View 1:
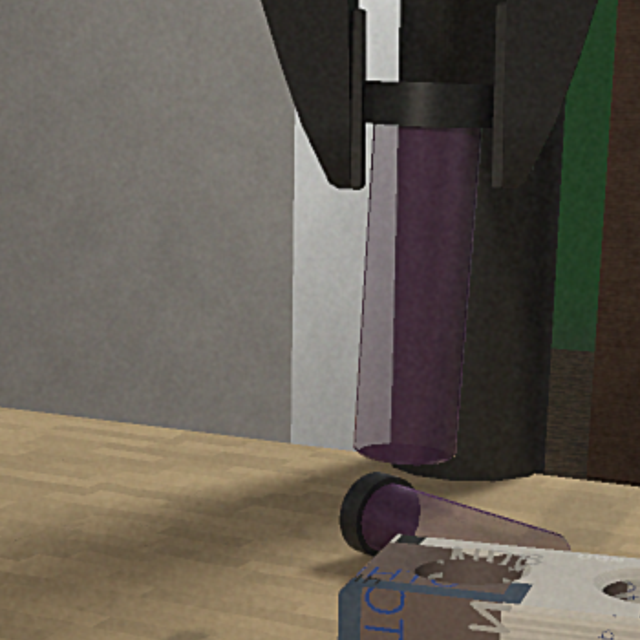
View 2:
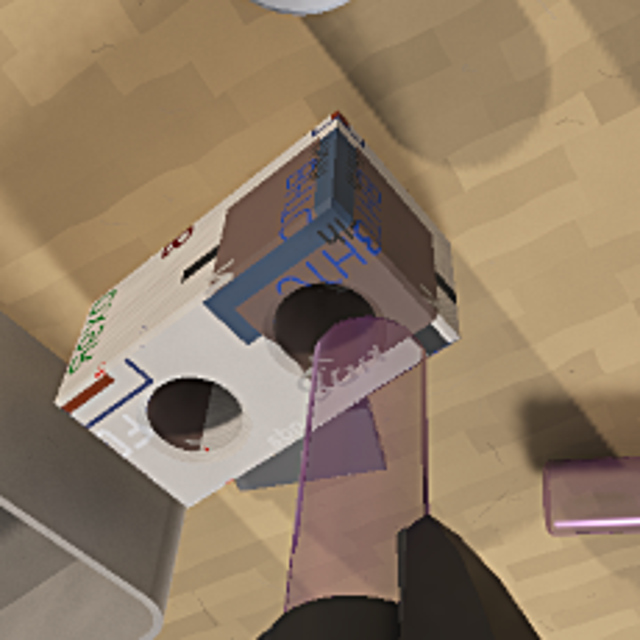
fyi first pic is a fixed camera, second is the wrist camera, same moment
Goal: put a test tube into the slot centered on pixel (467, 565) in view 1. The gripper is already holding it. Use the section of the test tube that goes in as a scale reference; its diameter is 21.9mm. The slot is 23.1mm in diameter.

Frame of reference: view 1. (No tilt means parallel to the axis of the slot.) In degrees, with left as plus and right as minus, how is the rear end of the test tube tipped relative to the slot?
-2°
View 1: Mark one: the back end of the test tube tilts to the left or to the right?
right
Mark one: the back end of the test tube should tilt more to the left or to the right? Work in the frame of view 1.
left
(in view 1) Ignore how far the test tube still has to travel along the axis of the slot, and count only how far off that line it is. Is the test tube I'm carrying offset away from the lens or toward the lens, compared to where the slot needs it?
It's offset away from the lens.
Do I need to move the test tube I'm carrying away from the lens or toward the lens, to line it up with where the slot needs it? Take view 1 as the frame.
I need to move it toward the lens.
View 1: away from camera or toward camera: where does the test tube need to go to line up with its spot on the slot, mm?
toward camera, 1 mm
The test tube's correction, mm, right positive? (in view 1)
15 mm
